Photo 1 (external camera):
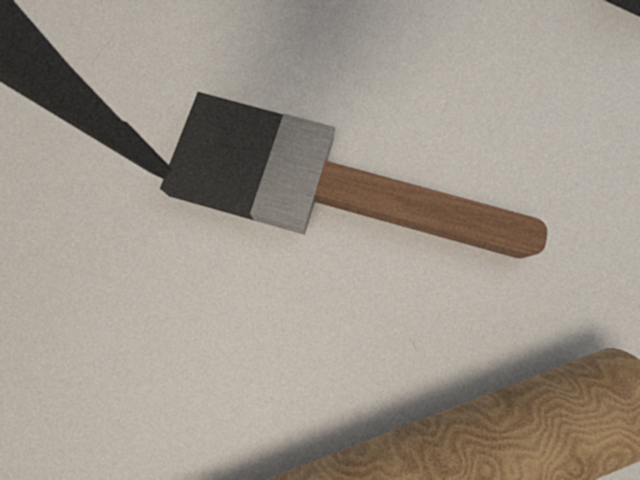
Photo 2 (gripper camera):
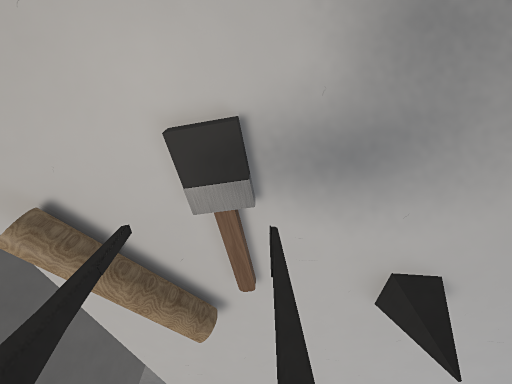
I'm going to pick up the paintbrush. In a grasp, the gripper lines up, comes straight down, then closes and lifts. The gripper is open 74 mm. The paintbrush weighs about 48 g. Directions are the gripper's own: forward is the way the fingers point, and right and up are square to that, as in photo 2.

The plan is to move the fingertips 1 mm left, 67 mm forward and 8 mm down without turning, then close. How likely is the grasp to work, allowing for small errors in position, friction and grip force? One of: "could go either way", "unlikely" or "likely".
likely

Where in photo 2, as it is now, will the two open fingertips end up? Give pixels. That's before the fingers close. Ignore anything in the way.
(171, 181) and (265, 181)

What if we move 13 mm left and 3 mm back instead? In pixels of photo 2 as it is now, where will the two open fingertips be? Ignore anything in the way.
(103, 232) and (244, 233)

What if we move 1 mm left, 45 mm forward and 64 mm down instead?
(176, 252) and (264, 253)

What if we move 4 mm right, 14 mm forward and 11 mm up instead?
(142, 197) and (275, 198)
